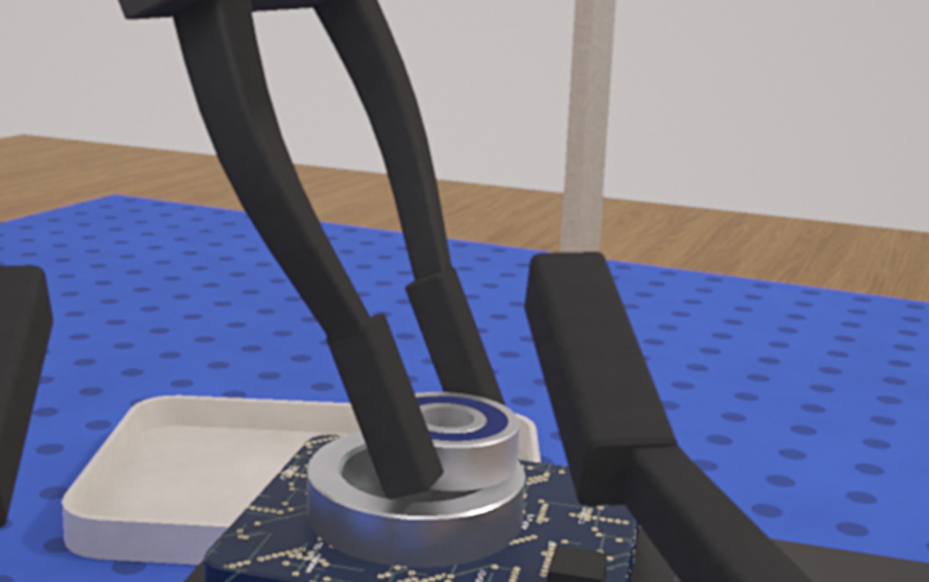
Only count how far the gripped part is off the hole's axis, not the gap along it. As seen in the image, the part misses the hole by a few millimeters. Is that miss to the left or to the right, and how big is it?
To the right, 6.2 mm

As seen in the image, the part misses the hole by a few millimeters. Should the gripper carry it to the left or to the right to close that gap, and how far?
To the left, 6.2 mm

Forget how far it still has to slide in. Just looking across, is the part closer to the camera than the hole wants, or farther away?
farther away
